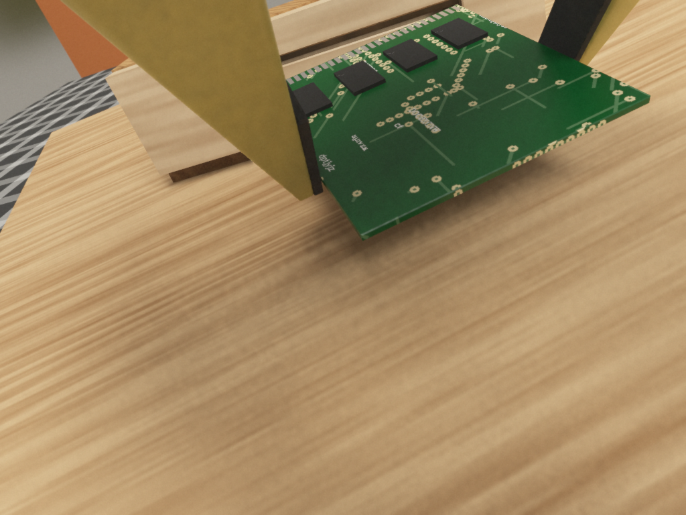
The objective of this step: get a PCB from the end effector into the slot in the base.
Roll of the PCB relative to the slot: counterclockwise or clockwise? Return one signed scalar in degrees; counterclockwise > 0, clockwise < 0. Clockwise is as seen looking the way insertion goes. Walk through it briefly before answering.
Across its leading end, its midline runs from (264, 91) to (454, 8)
Matched to the slot, that would run from (265, 93) to (453, 6)
So it's rolled about 1° clockwise
Final answer: -1
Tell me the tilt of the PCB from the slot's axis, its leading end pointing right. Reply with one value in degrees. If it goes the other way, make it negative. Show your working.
Leading end at (361, 49)
50 mm back along its center line: (459, 125)
If it were straight, that would be at (365, 112)
The difference has a component of 96.8 px right
At about 5.08 px/mm, that's 96.8 / 5.08 = 19.1 mm
Its back end leans asin(19.1 / 50) = 22° that way, so its leading end points left
Final answer: -22
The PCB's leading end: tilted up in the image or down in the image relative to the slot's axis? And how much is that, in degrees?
5° up
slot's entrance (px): (360, 34)
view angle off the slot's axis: 12°
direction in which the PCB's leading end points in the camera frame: [-0.37, -0.60, 0.71]
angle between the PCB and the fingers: 64°
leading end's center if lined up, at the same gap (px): (361, 48)
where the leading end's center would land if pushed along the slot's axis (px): (360, 35)
